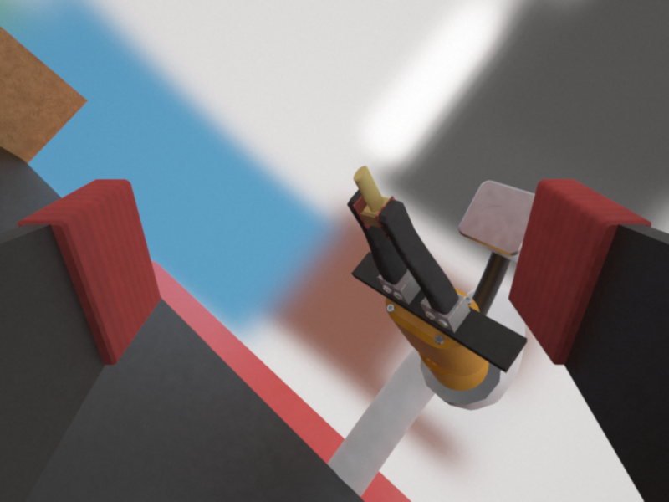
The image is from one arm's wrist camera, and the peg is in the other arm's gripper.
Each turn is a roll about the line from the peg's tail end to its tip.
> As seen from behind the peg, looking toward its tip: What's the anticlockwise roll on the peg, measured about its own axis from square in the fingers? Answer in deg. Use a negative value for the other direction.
-8.6
